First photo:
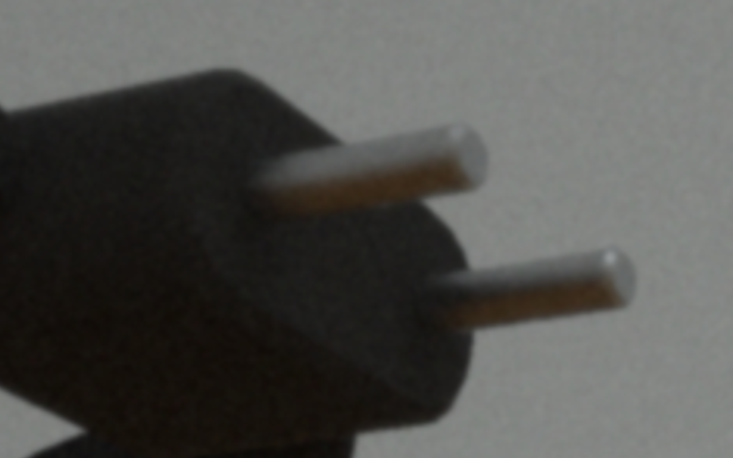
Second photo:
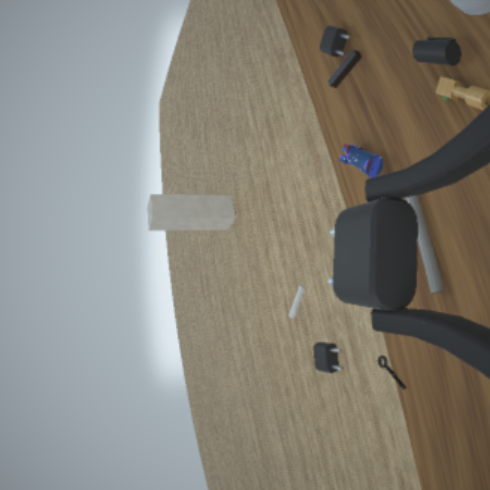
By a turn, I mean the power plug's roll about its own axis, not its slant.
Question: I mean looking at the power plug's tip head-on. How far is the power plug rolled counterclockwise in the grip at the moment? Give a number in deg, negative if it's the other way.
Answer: +5
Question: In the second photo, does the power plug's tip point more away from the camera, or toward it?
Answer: Away
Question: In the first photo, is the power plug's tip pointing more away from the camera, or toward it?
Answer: Toward
